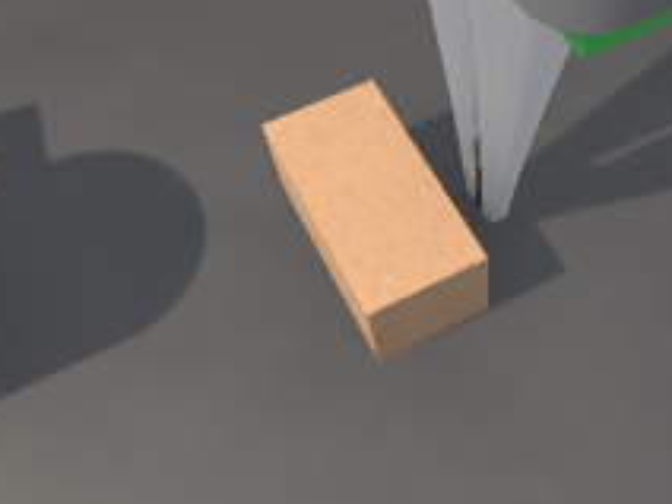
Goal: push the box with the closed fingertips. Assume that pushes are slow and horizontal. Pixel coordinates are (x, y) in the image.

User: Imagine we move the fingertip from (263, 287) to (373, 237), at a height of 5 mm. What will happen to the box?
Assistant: It slides along with almost no turn.
